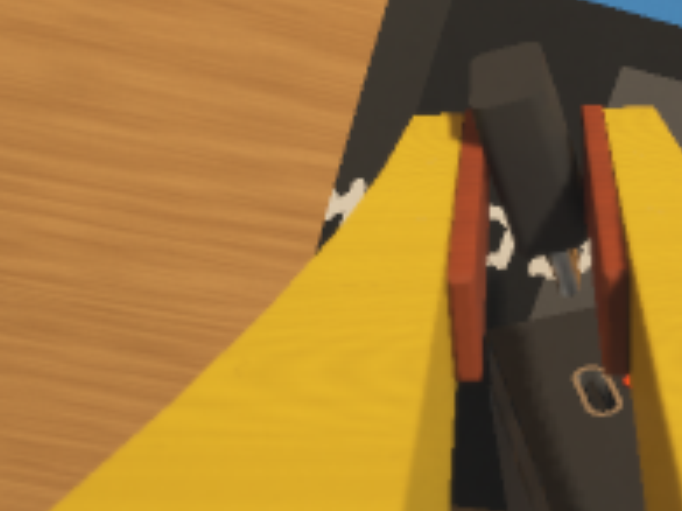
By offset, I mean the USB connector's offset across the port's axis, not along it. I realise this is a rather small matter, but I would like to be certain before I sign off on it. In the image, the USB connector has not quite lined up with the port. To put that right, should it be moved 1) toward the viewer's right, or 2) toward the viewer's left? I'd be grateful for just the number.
1

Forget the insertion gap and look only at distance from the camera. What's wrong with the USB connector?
Too close to the camera.

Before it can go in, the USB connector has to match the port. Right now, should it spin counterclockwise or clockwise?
counterclockwise

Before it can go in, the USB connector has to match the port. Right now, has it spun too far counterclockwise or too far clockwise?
clockwise

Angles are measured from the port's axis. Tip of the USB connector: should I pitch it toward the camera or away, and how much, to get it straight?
Toward, 6°

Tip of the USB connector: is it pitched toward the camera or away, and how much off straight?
Away, 6°

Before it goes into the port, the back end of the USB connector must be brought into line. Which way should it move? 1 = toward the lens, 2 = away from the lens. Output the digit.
2

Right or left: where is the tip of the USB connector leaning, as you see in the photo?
right
